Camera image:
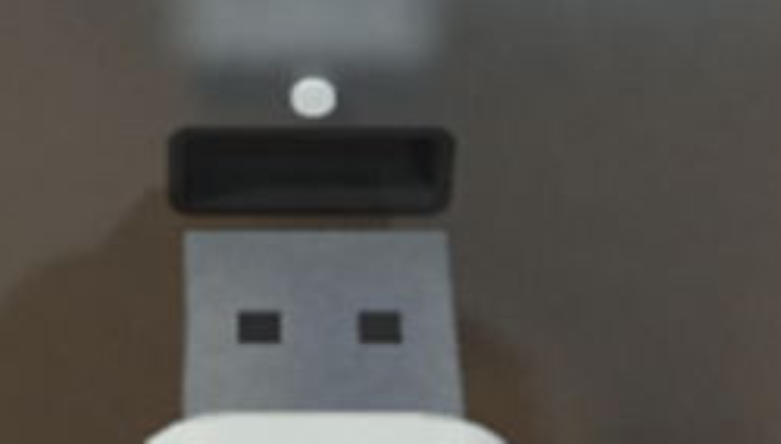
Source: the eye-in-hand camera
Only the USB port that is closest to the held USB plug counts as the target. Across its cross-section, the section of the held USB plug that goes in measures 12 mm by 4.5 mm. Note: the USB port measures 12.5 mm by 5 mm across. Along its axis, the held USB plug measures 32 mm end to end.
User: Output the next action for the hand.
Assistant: It's lined up and straight, so guide it straight in.

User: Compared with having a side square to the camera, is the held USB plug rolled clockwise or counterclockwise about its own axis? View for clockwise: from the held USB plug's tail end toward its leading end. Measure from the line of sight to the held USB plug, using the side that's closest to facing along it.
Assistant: Clockwise
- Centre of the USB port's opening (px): (310, 171)
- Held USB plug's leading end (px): (314, 259)
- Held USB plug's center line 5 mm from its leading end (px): (317, 347)
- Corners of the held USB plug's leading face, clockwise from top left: (184, 226), (446, 227), (440, 291), (185, 290)
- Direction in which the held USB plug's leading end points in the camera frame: [0.01, -0.59, 0.80]
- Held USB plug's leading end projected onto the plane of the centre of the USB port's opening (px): (310, 170)
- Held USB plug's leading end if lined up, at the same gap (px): (314, 260)
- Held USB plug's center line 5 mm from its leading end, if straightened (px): (318, 347)
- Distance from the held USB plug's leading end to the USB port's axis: 0.1 mm
